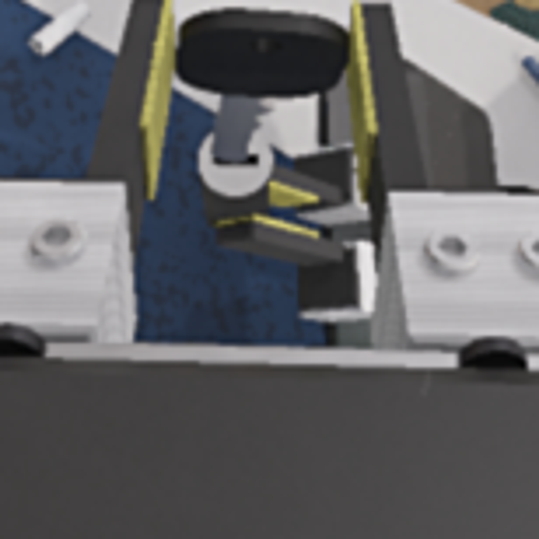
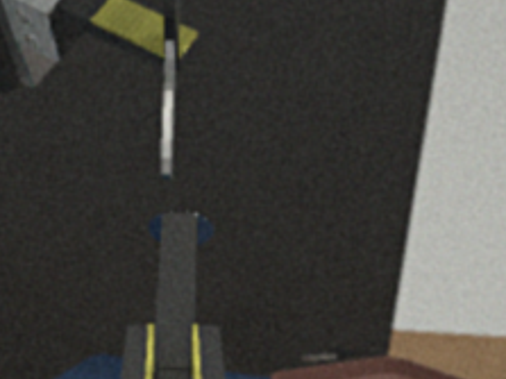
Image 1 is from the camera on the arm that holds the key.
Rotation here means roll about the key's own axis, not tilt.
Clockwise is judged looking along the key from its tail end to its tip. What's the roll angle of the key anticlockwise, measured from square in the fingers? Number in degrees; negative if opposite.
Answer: 0
